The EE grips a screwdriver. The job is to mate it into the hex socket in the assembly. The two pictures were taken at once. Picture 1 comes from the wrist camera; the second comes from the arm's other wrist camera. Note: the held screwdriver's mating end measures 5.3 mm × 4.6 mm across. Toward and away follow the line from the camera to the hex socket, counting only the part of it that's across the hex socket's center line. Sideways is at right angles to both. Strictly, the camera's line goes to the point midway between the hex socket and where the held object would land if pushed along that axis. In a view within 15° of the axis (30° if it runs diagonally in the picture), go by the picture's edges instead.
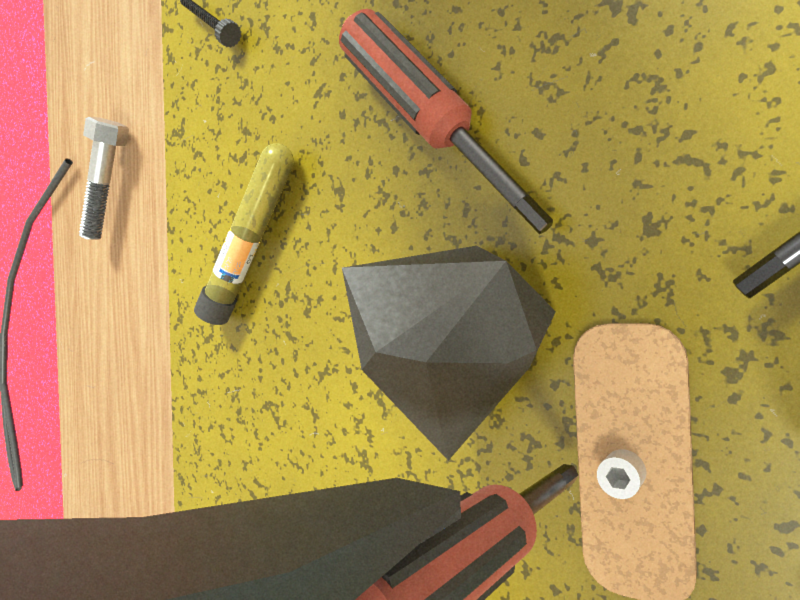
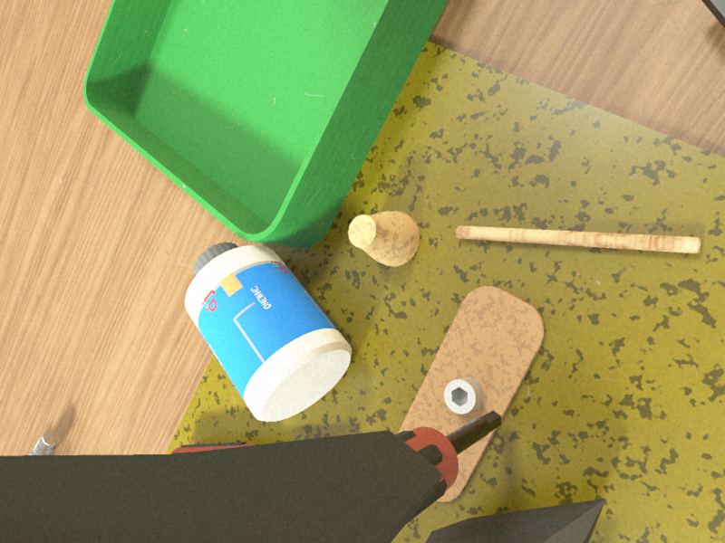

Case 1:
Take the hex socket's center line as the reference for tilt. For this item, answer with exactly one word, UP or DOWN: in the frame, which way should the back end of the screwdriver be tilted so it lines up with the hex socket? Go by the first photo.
DOWN

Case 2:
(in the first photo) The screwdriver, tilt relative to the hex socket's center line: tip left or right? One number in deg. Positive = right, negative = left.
1

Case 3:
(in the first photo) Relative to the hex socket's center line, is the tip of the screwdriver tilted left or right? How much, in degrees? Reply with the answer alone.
Right, 1 deg

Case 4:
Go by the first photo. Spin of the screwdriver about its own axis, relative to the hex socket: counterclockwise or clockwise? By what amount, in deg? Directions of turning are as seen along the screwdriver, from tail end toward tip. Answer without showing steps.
Clockwise, 2 deg
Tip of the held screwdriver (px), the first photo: (569, 473)
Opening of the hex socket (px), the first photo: (617, 478)
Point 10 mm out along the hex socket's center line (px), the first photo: (607, 491)
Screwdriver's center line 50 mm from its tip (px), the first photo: (482, 536)
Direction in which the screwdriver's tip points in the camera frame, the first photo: [0.57, 0.00, 0.82]
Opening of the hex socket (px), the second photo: (459, 396)
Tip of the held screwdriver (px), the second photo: (494, 419)
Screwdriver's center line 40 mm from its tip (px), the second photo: (431, 457)
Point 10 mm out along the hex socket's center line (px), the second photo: (446, 401)
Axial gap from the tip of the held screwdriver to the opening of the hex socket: 0.3 mm
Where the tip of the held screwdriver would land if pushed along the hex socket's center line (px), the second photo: (494, 418)
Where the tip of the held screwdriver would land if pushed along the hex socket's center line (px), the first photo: (569, 472)
